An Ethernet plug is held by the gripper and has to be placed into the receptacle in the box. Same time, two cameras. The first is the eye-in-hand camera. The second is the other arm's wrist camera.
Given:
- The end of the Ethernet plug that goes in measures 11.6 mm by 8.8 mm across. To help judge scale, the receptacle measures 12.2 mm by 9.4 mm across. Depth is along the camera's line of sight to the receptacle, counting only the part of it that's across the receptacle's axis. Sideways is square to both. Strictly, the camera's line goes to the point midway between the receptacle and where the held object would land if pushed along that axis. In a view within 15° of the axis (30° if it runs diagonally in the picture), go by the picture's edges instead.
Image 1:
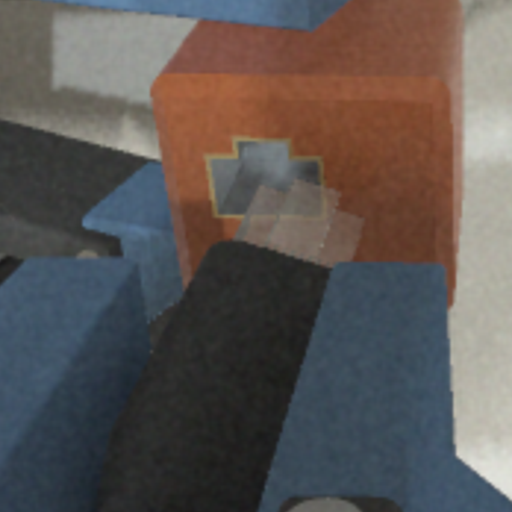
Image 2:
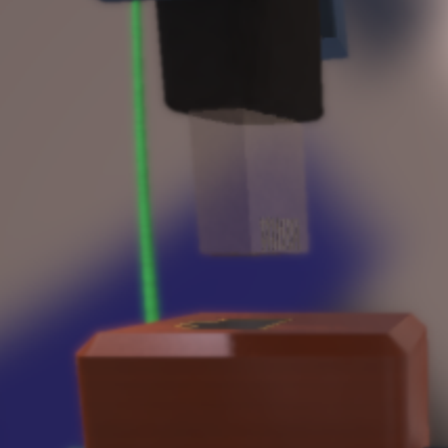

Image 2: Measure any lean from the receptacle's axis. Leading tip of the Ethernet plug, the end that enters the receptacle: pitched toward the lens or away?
Away
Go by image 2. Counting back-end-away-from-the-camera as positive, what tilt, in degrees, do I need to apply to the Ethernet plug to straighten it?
1.9 degrees
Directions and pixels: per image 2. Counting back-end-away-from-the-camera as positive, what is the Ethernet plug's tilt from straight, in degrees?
-1.9 degrees
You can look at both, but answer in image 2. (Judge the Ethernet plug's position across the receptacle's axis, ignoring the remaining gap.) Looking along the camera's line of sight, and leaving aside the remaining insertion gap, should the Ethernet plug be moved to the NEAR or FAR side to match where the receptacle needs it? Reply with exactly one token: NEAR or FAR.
NEAR
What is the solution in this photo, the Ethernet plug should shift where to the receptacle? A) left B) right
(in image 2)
A
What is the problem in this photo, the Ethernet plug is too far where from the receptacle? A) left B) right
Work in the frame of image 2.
B
